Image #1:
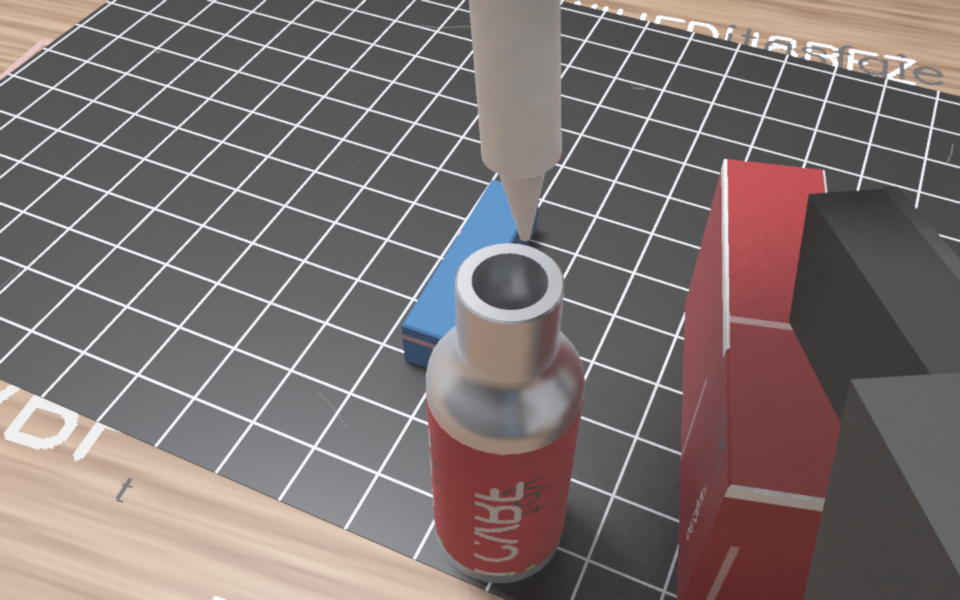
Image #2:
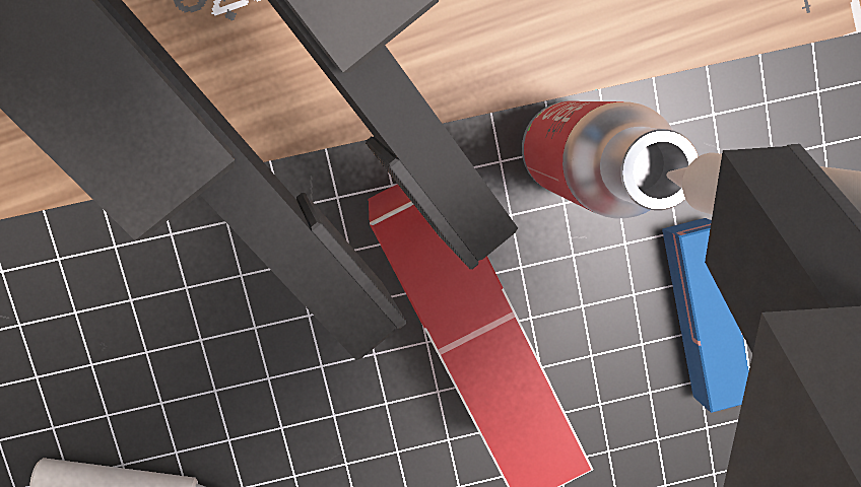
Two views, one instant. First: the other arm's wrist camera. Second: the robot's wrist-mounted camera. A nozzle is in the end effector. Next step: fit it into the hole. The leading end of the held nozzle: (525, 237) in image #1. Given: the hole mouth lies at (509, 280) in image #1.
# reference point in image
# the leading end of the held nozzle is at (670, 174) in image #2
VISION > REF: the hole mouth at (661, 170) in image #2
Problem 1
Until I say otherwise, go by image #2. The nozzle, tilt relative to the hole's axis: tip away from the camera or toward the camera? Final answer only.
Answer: Toward
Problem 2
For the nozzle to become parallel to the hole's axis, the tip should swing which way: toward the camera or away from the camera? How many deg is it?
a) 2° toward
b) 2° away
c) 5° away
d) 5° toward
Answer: c
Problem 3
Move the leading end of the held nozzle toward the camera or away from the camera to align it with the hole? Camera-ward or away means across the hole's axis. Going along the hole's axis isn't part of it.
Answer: Away
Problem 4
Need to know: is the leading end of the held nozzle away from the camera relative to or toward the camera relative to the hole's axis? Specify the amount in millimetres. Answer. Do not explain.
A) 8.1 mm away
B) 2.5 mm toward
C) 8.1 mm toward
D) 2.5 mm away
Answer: B
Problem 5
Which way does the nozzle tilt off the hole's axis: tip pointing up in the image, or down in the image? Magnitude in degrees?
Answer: 1° down
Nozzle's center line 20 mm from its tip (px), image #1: (520, 134)
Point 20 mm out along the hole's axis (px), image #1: (514, 193)
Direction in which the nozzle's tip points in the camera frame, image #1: [0.07, 0.70, 0.71]
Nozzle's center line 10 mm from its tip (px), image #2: (693, 179)
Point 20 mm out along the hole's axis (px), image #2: (696, 178)
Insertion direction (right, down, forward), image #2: [-0.08, -0.18, 0.98]
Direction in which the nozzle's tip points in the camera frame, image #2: [-0.18, -0.18, 0.97]
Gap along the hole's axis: 12.0 mm
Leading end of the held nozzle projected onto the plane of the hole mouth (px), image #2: (650, 170)
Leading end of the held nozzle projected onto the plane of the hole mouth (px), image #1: (521, 287)
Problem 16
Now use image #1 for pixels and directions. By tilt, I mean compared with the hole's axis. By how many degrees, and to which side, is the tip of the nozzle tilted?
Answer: 5° to the right
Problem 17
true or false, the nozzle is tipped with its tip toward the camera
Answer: true
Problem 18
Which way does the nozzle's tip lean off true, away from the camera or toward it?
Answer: Toward
